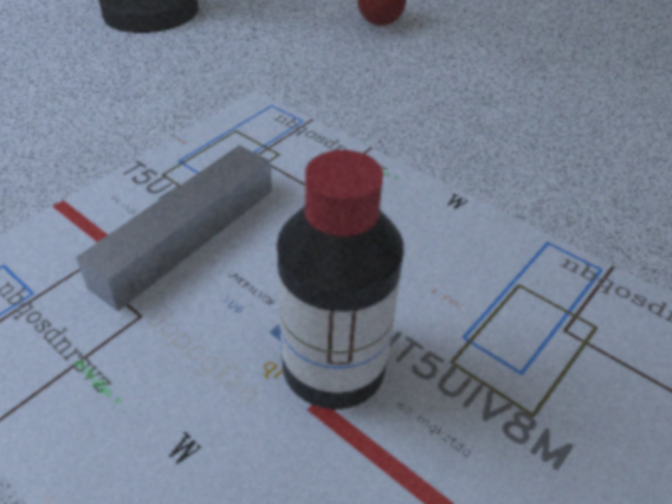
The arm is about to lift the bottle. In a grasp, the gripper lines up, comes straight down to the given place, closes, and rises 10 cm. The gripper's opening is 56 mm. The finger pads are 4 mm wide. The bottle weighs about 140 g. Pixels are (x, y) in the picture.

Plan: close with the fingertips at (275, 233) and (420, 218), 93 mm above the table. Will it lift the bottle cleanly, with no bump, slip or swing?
Yes
